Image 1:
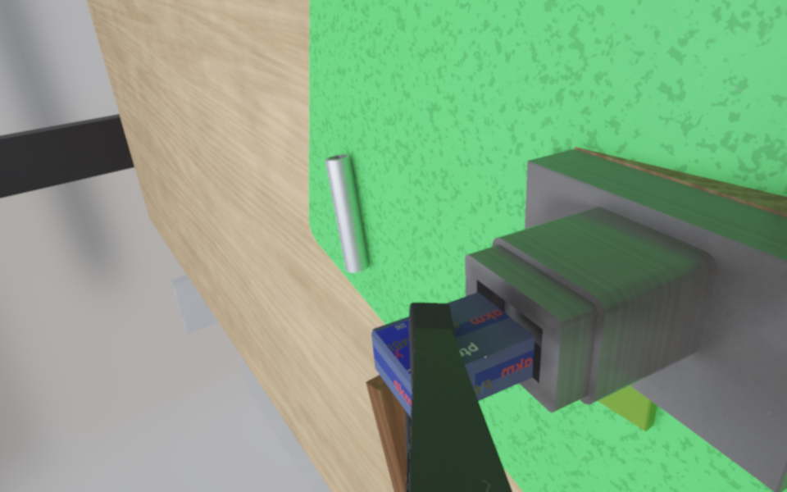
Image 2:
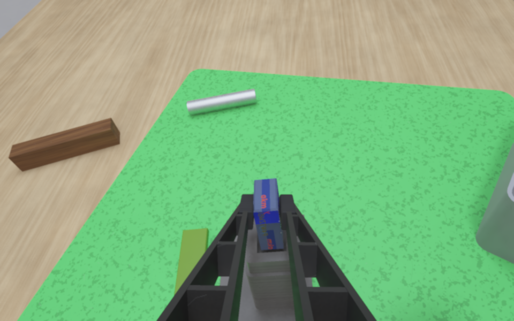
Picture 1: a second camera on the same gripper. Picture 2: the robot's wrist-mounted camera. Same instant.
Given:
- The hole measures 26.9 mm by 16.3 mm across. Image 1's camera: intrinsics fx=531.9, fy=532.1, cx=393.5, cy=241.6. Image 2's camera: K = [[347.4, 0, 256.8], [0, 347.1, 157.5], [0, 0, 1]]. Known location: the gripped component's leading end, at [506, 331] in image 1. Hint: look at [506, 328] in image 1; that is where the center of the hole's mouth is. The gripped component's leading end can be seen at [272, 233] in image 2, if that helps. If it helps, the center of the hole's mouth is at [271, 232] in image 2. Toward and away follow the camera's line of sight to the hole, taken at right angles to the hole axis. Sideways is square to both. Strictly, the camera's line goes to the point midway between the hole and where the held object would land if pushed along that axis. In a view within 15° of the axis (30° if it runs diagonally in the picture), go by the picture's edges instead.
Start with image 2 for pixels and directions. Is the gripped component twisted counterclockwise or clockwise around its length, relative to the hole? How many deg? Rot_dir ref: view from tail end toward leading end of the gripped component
0°
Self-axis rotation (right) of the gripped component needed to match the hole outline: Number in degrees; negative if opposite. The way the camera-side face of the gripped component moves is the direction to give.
0
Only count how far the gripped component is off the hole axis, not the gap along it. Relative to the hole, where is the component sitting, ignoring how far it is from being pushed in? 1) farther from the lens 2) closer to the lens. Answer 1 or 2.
2
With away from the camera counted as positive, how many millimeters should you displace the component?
2 mm
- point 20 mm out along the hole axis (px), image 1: [439, 354]
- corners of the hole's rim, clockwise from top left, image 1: [476, 279], [542, 329], [539, 383], [476, 328]
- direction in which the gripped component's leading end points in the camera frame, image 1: [0.89, -0.26, 0.37]
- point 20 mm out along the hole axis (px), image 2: [267, 209]
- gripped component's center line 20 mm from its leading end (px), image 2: [268, 209]
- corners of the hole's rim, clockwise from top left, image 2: [257, 215], [284, 213], [286, 251], [256, 253]
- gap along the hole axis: 1 mm
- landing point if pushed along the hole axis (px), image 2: [272, 234]
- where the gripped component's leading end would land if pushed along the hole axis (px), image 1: [510, 330]
